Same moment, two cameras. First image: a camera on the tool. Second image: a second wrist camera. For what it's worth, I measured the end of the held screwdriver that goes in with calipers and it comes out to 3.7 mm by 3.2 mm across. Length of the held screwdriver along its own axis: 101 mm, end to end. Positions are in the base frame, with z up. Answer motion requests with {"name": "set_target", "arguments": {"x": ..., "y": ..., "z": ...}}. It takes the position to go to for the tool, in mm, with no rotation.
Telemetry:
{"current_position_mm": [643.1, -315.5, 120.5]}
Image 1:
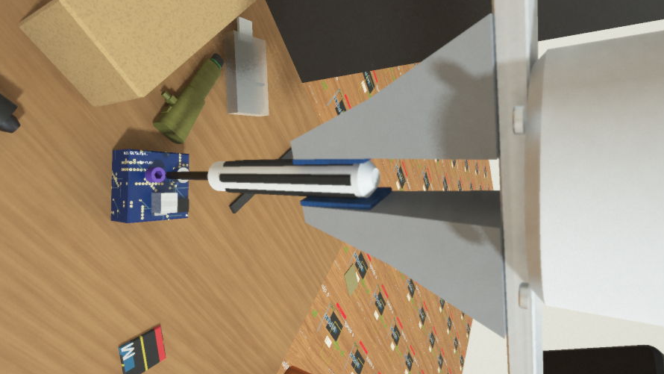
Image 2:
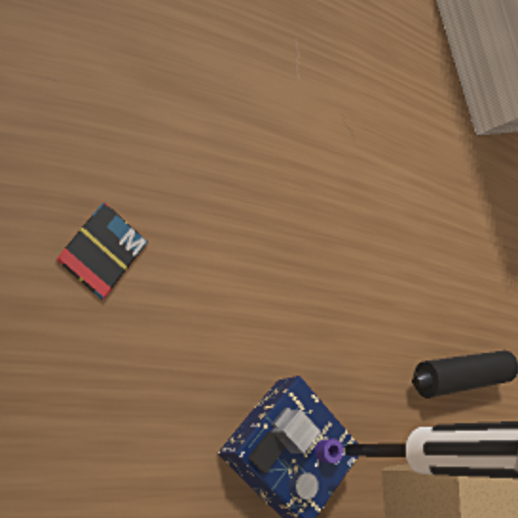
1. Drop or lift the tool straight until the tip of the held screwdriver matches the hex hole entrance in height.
{"name": "set_target", "arguments": {"x": 643.1, "y": -315.5, "z": 112.6}}
